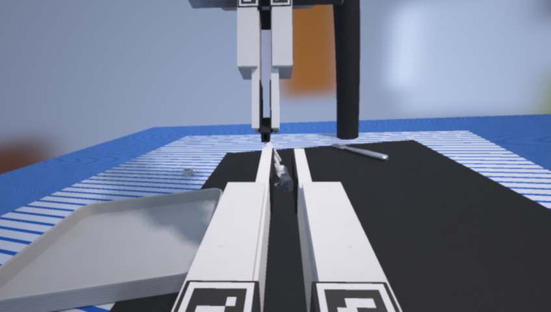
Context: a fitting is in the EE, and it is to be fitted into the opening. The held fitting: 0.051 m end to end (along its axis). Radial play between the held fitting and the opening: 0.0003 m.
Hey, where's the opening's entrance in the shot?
x=265, y=137
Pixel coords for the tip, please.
x=266, y=144
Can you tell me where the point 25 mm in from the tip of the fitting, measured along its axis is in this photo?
x=275, y=161
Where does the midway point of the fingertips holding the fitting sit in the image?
x=283, y=162
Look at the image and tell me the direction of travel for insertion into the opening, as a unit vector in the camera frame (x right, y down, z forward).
[0.02, -0.54, 0.84]
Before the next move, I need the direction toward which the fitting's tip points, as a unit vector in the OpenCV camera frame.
[-0.28, -0.50, 0.82]
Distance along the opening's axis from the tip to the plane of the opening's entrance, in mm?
9.2 mm
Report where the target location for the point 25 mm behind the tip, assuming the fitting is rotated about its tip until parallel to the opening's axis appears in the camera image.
x=264, y=163
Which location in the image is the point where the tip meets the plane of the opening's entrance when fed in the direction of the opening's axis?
x=267, y=138
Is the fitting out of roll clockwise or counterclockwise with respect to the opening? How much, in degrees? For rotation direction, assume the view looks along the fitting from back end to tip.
Unclear from this view: somewhere between 4° counterclockwise and 49° counterclockwise. A closer look or another angle would help.
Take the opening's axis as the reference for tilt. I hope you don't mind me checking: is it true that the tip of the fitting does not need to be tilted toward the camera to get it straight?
No
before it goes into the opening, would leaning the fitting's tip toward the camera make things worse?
no
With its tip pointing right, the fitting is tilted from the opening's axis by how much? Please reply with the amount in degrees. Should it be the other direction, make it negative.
-17
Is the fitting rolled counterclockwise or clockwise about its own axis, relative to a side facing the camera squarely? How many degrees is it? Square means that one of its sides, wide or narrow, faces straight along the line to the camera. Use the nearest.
Unclear from this view: probably between 26° clockwise and 19° counterclockwise. I'd look again from closer, or from another side.
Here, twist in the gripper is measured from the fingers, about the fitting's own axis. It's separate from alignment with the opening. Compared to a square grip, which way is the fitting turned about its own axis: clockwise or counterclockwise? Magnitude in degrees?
Unclear from this view: probably between 4° counterclockwise and 49° counterclockwise. A closer look or another angle would help.
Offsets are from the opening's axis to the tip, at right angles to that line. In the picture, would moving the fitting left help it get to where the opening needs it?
Yes
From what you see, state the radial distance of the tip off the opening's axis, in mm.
1.7
